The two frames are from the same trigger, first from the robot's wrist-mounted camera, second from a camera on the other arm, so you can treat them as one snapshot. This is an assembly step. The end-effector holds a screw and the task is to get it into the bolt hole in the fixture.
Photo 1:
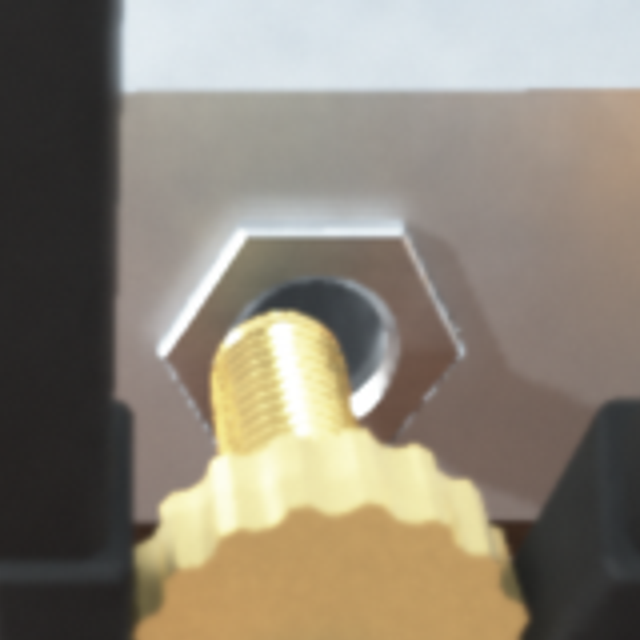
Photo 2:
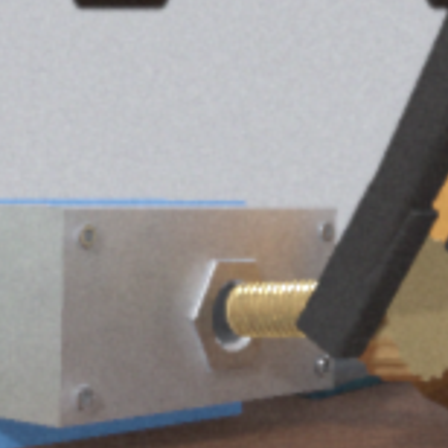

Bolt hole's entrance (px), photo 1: [312, 355]
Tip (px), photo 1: [277, 373]
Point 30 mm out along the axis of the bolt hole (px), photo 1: [338, 563]
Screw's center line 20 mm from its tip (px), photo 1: [297, 492]
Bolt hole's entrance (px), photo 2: [234, 314]
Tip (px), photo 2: [242, 310]
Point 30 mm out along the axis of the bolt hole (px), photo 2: [349, 325]
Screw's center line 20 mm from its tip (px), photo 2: [319, 308]
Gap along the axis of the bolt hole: 5 mm
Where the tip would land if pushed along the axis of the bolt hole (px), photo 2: [224, 309]
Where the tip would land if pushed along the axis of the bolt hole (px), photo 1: [274, 341]
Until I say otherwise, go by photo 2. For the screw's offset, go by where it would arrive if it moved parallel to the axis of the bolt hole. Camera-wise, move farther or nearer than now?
Farther
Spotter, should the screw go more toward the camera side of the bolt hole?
No
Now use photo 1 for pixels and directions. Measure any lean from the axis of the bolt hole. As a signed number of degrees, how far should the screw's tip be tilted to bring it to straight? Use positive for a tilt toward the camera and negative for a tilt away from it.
+5°
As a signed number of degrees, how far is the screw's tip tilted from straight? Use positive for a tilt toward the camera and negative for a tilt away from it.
-5°
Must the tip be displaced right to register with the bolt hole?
Yes
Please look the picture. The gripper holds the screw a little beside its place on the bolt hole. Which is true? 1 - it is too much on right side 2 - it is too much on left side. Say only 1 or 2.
2
